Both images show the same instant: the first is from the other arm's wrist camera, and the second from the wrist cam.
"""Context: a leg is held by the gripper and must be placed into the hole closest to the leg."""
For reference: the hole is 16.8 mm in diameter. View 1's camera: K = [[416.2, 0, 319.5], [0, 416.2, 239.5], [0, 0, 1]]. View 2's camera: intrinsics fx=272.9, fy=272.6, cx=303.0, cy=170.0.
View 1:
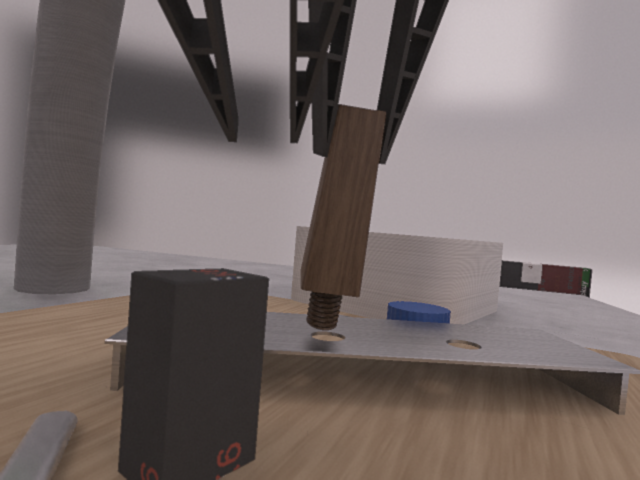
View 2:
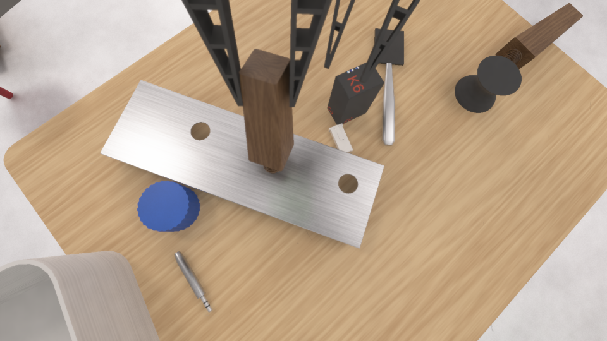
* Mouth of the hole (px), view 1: (327, 336)
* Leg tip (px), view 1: (321, 323)
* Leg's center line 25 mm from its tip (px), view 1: (329, 276)
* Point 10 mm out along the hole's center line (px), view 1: (329, 315)
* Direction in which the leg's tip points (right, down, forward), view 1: [-0.16, 0.95, 0.27]
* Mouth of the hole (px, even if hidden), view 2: (273, 157)
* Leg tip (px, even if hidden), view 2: (272, 165)
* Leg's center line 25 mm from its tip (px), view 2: (271, 149)
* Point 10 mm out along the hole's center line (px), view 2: (272, 153)
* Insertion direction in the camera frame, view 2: [-0.03, 0.22, 0.98]
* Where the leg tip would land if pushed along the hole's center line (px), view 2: (273, 166)
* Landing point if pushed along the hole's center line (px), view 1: (320, 331)
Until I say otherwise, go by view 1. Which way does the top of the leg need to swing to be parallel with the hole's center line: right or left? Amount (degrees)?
5° left
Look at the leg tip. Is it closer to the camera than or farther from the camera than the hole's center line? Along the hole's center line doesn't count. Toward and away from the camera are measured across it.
Farther
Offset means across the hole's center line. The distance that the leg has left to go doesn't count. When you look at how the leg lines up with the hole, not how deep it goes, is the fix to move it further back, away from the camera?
No
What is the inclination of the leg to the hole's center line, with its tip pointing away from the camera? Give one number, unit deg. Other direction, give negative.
14
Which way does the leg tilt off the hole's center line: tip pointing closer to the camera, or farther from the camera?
Farther
